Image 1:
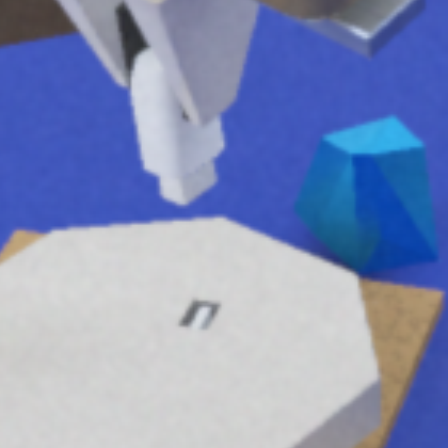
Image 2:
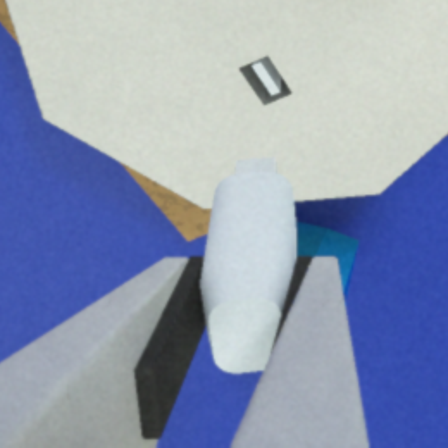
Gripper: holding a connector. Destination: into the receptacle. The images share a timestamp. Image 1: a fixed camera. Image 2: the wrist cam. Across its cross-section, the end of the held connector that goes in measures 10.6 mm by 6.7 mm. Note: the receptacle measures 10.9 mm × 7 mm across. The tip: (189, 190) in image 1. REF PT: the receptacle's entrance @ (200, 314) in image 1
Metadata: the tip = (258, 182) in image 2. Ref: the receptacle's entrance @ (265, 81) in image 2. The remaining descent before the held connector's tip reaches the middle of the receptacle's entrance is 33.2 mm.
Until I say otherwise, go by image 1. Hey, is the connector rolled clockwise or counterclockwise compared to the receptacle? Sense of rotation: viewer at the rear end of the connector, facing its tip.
Clockwise
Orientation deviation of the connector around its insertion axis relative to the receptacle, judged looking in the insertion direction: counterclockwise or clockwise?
clockwise
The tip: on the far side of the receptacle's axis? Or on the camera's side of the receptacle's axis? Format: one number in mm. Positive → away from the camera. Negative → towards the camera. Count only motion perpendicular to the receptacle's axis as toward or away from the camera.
0.3
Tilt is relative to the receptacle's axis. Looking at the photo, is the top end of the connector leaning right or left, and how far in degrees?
Left, 6°
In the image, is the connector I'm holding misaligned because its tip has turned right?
Yes
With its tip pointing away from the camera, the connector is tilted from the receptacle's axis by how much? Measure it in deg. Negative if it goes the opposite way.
2
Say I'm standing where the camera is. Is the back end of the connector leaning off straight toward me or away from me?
Toward
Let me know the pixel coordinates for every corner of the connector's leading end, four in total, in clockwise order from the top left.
(162, 197), (194, 173), (216, 182), (184, 206)
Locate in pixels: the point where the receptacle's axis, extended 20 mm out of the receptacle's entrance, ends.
(196, 240)
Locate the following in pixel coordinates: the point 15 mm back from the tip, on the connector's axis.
(180, 133)
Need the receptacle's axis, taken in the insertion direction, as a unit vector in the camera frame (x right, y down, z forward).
[0.00, 0.88, 0.48]
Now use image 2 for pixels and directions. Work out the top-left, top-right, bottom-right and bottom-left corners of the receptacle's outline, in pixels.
(238, 68), (267, 55), (293, 93), (264, 106)
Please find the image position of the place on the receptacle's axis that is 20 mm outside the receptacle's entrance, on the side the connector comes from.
(258, 139)
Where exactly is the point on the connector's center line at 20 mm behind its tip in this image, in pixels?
(253, 258)
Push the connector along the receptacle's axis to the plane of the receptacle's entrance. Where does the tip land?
(270, 78)
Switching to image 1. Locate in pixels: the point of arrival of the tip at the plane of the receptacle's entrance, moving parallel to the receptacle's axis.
(195, 313)
